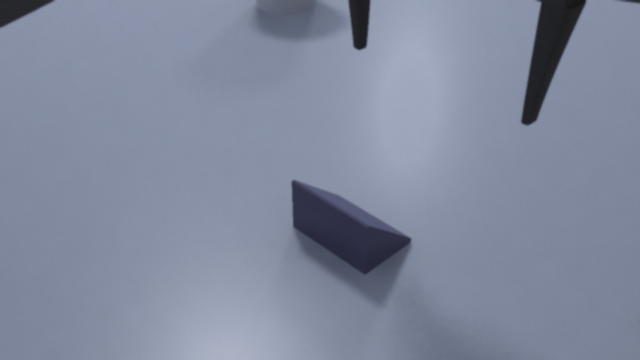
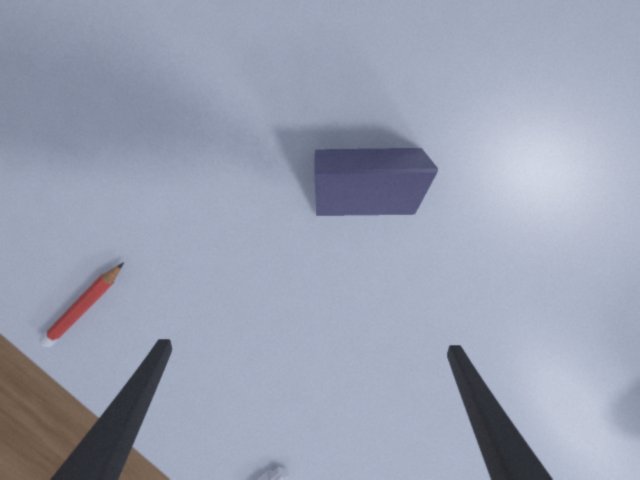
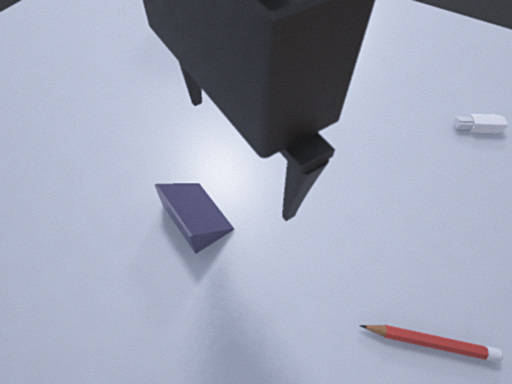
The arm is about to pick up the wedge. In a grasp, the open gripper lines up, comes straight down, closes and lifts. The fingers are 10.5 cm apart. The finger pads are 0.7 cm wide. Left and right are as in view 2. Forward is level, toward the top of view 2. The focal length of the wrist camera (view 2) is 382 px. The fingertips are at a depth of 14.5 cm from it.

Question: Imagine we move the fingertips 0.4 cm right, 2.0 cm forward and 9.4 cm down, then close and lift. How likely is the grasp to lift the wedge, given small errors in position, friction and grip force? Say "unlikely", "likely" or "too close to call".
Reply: unlikely

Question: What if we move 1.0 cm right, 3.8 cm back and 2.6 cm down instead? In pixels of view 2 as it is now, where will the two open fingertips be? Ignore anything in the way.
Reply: (225, 361) and (440, 365)

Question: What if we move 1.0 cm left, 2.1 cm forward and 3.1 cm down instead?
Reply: (162, 253) and (411, 259)

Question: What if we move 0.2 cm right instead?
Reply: (178, 344) and (454, 350)
